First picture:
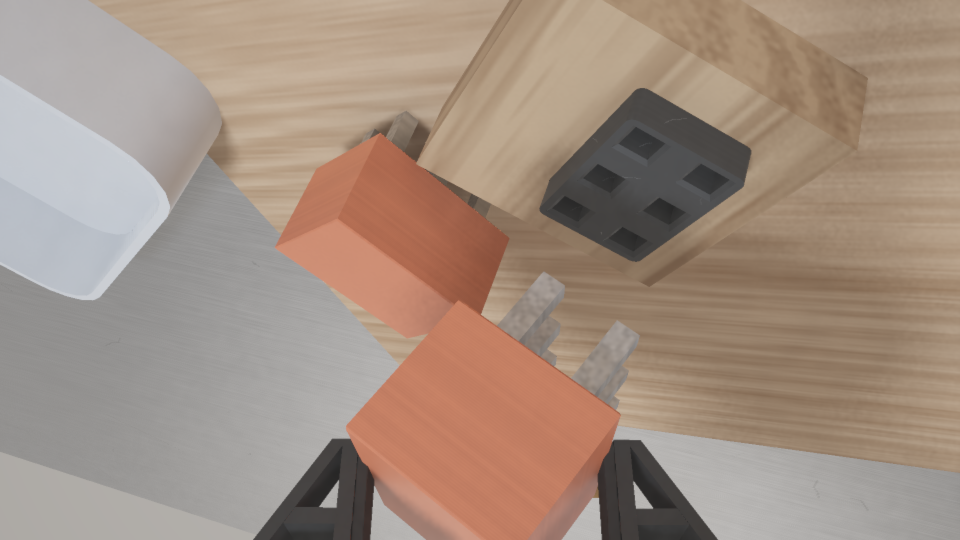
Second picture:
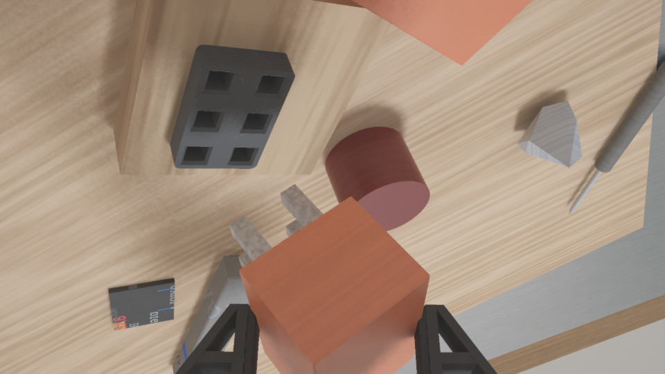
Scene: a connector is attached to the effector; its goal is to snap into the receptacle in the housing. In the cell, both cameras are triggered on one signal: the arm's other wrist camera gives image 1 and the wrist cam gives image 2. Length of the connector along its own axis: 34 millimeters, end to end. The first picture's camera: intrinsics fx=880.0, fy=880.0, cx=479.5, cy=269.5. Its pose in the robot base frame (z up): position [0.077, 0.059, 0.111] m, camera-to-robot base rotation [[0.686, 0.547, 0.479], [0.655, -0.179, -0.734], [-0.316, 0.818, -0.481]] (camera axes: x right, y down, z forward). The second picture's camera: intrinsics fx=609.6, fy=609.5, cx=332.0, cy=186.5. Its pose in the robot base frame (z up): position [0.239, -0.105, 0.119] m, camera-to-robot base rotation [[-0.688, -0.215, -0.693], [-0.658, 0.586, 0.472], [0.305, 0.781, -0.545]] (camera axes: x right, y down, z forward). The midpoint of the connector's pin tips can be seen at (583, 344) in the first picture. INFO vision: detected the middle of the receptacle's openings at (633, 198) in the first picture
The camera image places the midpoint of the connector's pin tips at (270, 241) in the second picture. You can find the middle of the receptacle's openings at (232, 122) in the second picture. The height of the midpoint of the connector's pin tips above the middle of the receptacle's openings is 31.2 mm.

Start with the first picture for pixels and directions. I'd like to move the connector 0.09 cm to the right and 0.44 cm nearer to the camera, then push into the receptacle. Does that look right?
Not yet. That move goes the wrong way. Swing the connector's back end 20° to the right and 3° nearer to the camera, pivoting on its leading end. Twist it 23° clockwise, as seen from its back end. Move the connector 0.09 cm to the right and 0.44 cm further from the camera. Then slide it straight in.
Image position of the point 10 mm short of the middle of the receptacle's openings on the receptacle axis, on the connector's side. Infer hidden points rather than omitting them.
(619, 246)
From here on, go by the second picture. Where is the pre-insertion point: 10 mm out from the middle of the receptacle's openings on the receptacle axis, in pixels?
(241, 154)
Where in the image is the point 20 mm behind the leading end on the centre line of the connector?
(327, 308)
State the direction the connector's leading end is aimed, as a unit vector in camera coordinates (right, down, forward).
[-0.62, -0.62, 0.49]
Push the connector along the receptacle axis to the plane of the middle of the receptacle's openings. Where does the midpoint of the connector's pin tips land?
(238, 134)
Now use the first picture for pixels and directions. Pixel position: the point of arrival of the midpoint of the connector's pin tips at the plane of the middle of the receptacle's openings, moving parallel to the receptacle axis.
(632, 181)
